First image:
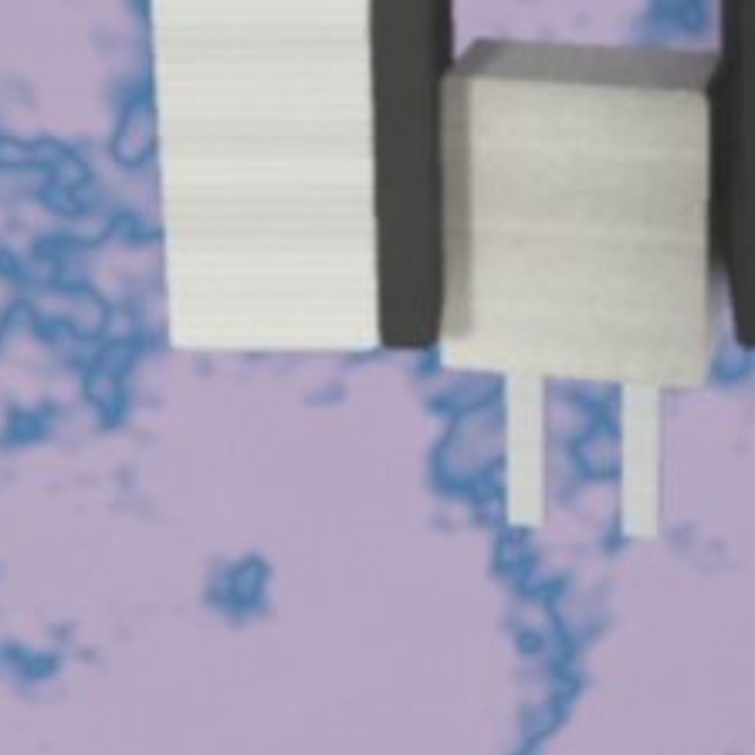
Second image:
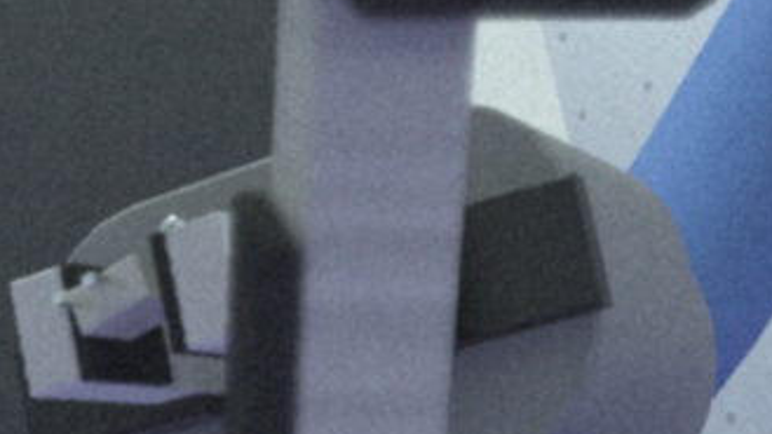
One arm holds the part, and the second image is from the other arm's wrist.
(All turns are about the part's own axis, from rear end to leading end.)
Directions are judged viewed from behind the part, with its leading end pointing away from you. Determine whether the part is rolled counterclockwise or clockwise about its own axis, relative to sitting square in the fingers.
clockwise
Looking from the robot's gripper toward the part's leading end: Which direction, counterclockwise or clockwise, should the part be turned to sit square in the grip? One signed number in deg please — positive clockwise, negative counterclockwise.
-11.2
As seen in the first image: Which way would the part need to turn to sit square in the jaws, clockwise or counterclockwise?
counterclockwise
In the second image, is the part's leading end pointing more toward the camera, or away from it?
toward
